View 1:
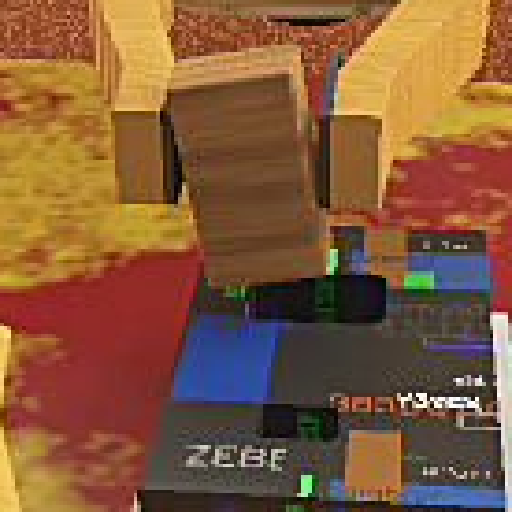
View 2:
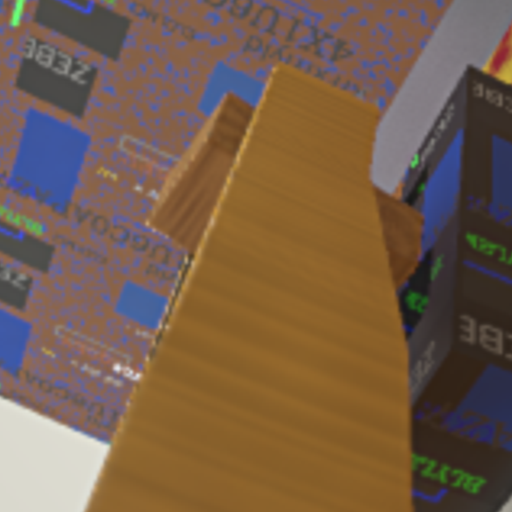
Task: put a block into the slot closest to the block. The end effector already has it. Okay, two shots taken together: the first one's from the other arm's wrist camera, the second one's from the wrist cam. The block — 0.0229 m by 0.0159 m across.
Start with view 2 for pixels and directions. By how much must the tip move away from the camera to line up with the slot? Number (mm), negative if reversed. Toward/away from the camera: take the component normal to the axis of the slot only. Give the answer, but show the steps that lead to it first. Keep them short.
View 2: tip at (385, 280), slot at (398, 324)
View 1: tip at (271, 264), slot at (315, 296)
Let g be the gap along the axis, d the offset away from view 2's camera, and s the offset downward in view 2
s ≈ -6.4 mm
In view 2 it looks 5.0 mm out along the axis: 0.98 g + 0.22 d = 5.0
In view 1 it looks 6.1 mm out along the axis: 0.87 g - 0.4 d + 0.27 s = 6.1
Solving: g = 6.4 mm, d = -5.7 mm
=> +5.7
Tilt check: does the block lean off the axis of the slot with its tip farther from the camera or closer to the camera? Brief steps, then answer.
If it were straight, the block would be seen about 79° from end-on
It's seen about 73° from end-on
Its rear end leans 79 - 73 = 6° closer to the camera, so its tip points farther from the camera
=> farther
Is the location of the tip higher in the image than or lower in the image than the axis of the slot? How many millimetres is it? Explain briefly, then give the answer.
Tip at (385, 280), slot at (398, 324)
Gap along the axis ≈ 6.4 mm
Pushed straight in, it lands at (418, 294)
Its miss has a component of 35.5 px up in the image
Scale that way ≈ 5.58 px/mm
Offset = 35.5 / 5.58 = 6.4 mm
=> higher, 6.4 mm
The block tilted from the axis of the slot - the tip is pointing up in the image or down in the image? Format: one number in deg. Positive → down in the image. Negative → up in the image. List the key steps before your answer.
Tip at (385, 280)
30 mm back along its center line: (238, 190)
If it were straight, that would be at (226, 210)
The difference has a component of 23.2 px up in the image
At about 5.88 px/mm, that's 23.2 / 5.88 = 3.9 mm
Its rear end leans asin(3.9 / 30) = 7° that way, so its tip points down in the image
=> +7
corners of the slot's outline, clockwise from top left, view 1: (250, 269), (387, 274), (385, 325), (239, 320)
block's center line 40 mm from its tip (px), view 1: (232, 67)
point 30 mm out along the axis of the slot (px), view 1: (316, 152)
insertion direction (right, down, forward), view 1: [0.03, 0.87, 0.49]
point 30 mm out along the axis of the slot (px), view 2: (243, 258)
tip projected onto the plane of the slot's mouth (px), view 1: (272, 293)
